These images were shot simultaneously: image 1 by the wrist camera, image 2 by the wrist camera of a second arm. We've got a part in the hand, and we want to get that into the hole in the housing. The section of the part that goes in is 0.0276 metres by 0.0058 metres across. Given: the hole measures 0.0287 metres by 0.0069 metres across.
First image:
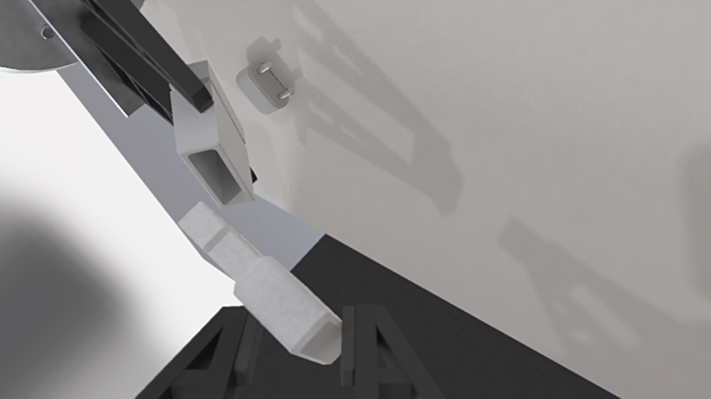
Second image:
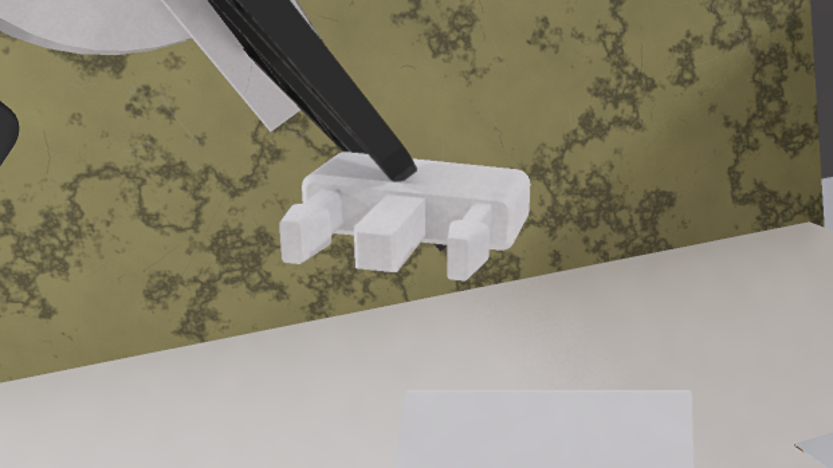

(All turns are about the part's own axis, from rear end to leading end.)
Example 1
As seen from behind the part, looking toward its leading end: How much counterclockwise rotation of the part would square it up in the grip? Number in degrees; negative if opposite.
-10

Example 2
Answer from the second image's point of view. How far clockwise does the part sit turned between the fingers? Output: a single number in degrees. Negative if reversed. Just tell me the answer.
10

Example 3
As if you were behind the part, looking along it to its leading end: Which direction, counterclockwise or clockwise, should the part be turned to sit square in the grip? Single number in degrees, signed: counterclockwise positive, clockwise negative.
-10

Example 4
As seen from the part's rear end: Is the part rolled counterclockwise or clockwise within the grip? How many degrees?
10° counterclockwise
